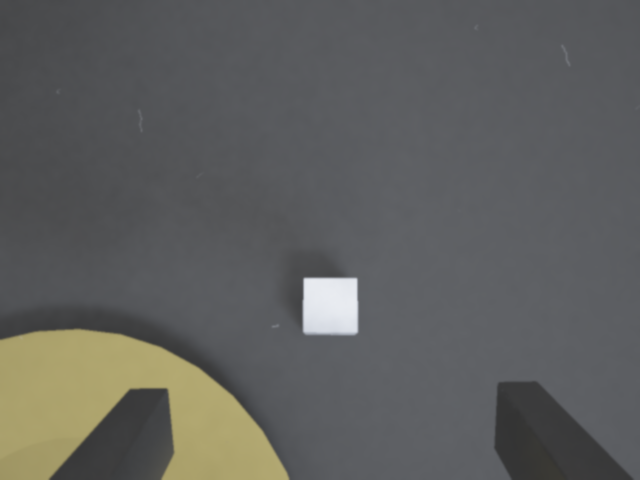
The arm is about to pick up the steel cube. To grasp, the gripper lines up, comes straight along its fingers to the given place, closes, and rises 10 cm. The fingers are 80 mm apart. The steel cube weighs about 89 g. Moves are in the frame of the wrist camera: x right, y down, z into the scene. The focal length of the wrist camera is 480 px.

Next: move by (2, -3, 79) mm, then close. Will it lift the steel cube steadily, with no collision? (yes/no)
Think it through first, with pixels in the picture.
Open fingertips: (235, 342) and (430, 339)
Their height above the table: 23 mm
Way in: clear.
Between the pads: nothing. They close 2 mm short of it.
Answer: no
